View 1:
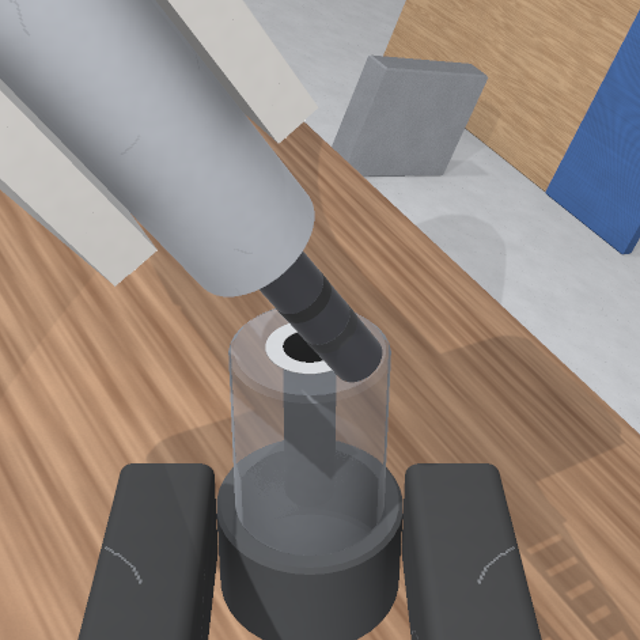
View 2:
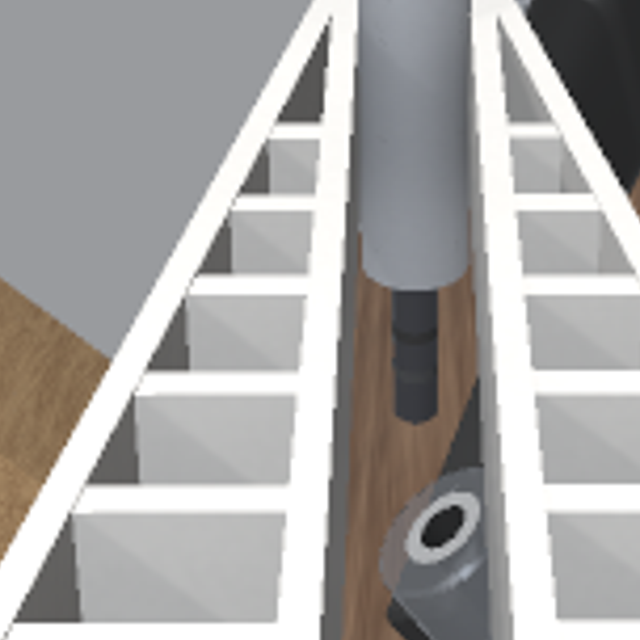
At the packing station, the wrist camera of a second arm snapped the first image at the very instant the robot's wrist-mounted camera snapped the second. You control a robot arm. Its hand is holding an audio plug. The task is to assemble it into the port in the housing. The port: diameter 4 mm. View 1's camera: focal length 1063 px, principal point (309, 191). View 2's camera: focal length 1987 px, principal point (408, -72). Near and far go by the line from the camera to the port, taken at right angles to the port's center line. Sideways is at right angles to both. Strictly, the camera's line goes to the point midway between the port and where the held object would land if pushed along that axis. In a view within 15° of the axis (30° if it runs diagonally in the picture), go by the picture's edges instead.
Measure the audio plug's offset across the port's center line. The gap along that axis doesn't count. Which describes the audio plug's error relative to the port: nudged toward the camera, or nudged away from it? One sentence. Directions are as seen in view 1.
It's nudged toward the camera.
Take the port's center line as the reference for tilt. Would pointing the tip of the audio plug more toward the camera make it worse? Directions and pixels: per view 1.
No
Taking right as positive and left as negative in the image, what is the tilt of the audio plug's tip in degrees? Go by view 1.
28°
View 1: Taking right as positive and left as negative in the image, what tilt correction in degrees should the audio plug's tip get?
-28°
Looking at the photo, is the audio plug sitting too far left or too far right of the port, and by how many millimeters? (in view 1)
Too far right, 3.6 mm
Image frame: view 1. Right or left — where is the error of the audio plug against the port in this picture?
Right
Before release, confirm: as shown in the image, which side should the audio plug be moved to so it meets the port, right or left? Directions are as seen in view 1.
Left
